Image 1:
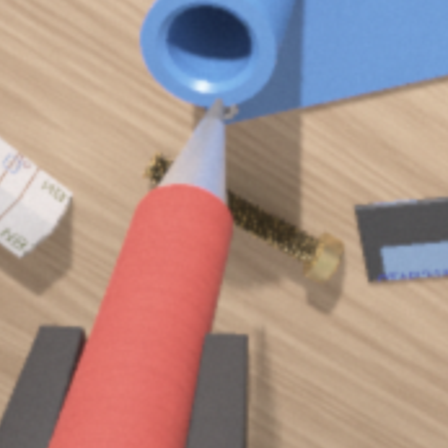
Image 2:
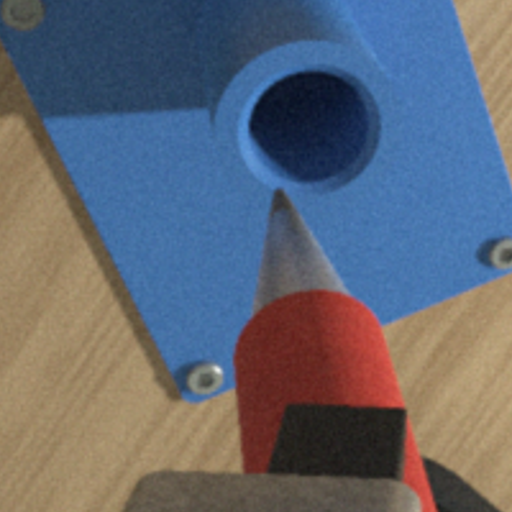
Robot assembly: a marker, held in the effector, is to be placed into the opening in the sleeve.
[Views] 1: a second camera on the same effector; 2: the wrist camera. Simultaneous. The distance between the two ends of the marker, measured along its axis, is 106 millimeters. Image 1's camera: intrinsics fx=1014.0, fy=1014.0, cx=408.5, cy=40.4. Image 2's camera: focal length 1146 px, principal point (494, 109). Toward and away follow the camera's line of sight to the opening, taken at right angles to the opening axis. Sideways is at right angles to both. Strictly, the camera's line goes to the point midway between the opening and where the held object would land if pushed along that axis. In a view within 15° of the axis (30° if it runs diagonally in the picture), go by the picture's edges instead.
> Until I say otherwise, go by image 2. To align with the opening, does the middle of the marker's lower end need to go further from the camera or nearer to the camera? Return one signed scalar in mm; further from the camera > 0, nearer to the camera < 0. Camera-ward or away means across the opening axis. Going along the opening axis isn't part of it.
-2.5
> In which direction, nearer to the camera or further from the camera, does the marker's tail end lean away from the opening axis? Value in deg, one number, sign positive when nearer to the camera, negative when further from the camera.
-2
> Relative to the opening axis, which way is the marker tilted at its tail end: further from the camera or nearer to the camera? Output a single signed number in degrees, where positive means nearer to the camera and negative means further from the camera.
-2
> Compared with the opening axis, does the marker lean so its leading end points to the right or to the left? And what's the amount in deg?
right, 2°
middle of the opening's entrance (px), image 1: (207, 48)
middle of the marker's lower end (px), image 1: (219, 101)
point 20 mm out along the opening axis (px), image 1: (183, 100)
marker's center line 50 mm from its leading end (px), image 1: (164, 290)
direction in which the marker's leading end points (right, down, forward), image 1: [-0.02, -0.47, 0.88]
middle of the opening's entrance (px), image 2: (310, 131)
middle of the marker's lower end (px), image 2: (279, 193)
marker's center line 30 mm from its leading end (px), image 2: (304, 324)
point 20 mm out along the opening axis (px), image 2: (333, 191)
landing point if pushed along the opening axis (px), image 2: (270, 162)
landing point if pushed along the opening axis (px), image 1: (229, 75)
